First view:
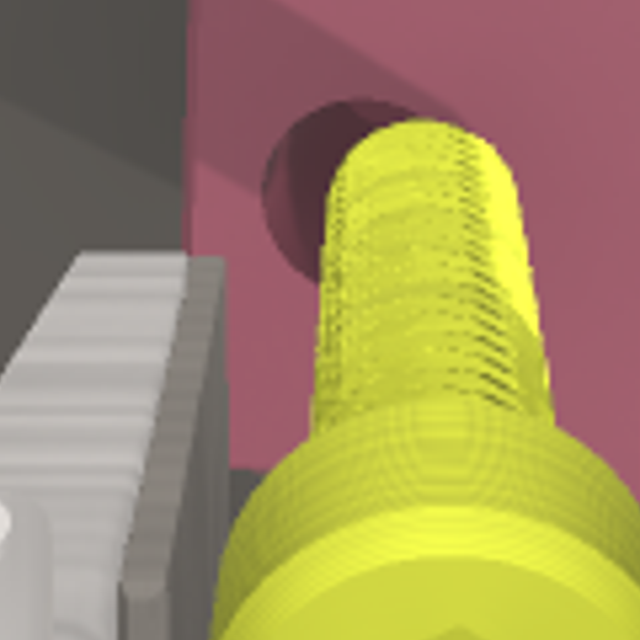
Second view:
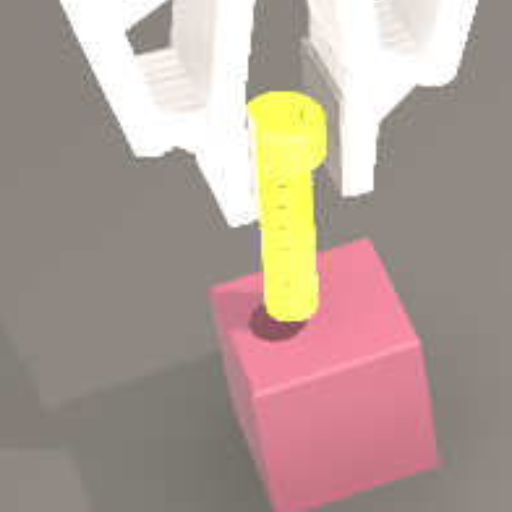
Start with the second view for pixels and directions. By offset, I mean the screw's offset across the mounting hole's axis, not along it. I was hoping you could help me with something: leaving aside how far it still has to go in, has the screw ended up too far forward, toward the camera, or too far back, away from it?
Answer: back

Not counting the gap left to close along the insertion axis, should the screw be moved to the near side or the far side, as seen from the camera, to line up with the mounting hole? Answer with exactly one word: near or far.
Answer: near

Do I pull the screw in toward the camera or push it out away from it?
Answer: Pull it in toward the camera, 1.3 mm.

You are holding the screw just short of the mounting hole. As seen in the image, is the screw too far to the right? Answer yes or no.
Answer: Yes

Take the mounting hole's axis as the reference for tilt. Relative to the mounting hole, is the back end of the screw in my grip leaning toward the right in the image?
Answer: Yes

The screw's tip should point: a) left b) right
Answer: b
